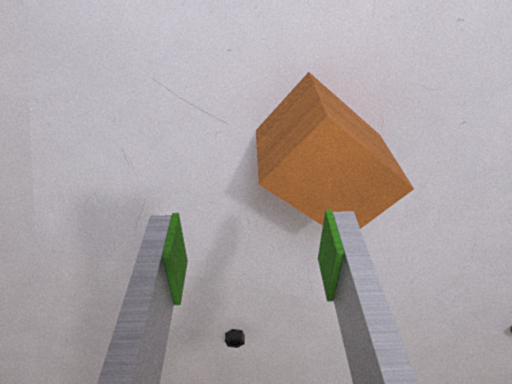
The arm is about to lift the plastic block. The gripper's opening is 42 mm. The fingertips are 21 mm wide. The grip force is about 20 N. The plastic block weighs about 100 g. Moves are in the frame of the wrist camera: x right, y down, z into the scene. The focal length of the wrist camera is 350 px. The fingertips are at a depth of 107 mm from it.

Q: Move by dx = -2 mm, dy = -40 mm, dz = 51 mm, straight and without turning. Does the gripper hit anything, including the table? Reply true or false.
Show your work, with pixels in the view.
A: Path of the gripper's tip: [252, 236] to [249, 133]
Height above the table: 94 mm to 29 mm
After 46 mm, a finger hits the plastic block at [304, 139].
Answer: true
